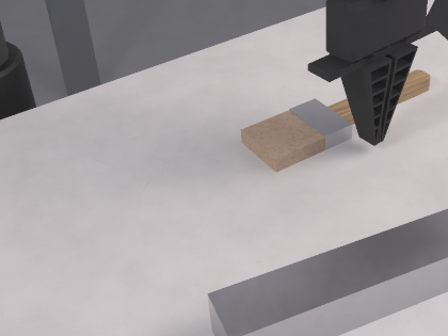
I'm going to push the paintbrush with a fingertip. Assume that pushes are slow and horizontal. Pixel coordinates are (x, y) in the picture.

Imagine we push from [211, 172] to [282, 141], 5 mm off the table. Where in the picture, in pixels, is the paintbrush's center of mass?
[331, 119]

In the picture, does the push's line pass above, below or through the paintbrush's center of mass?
Through it

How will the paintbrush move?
It slides along with almost no turn.
